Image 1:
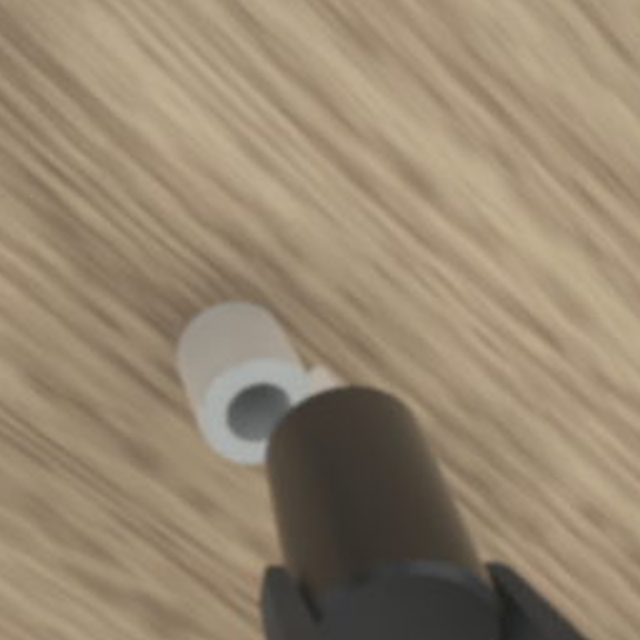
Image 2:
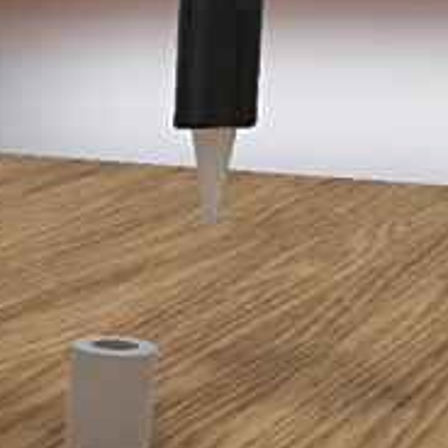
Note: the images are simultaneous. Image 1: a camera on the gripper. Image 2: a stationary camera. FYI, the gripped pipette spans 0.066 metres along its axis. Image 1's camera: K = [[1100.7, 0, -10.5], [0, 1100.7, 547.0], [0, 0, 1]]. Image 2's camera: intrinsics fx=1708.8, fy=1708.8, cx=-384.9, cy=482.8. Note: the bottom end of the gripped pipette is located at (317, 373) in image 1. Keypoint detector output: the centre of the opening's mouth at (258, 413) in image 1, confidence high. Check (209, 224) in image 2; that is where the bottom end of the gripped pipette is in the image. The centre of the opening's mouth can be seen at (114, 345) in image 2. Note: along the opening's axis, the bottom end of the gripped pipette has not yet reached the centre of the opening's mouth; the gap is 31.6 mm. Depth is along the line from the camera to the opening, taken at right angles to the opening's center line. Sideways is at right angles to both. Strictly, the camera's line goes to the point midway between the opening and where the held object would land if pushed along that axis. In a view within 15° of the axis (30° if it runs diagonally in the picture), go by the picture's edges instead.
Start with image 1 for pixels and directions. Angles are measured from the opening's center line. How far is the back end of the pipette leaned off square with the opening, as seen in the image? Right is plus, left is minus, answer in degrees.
-6°

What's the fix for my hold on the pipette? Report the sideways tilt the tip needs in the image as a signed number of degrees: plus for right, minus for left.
-6°

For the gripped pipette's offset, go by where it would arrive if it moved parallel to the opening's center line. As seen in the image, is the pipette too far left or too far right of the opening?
Too far right

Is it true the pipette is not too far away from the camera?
Yes

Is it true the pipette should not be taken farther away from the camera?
No
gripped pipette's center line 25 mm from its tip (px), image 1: (342, 453)
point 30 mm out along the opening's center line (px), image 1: (298, 496)
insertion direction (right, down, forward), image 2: [0.00, 0.95, 0.30]
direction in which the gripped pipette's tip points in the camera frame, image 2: [0.01, 0.98, 0.18]
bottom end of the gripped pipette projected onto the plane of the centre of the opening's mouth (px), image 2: (197, 342)
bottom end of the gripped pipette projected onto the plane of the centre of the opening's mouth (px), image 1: (270, 297)

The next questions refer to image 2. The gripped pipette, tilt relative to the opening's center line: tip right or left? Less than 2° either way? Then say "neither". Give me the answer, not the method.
right

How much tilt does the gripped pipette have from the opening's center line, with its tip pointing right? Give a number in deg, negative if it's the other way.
+3
